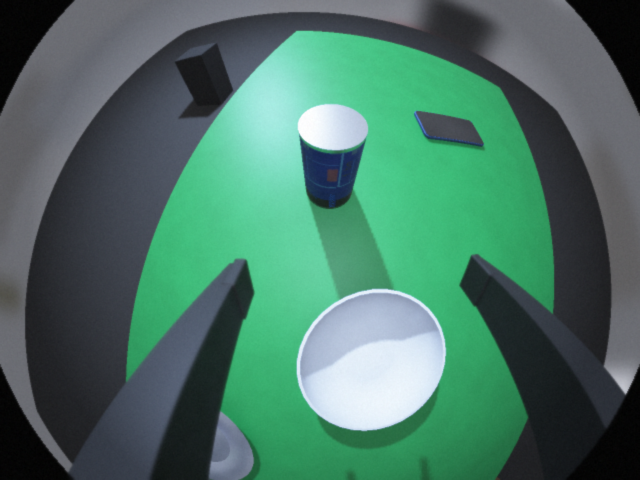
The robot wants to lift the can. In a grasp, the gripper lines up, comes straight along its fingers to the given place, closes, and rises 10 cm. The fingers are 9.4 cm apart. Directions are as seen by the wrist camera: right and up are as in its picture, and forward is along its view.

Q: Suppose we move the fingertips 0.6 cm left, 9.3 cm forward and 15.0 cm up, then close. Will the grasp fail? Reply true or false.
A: true

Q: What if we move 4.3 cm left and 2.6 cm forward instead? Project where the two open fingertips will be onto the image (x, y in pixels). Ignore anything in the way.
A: (196, 265) and (364, 267)

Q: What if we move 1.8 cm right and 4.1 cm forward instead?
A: (304, 265) and (448, 261)
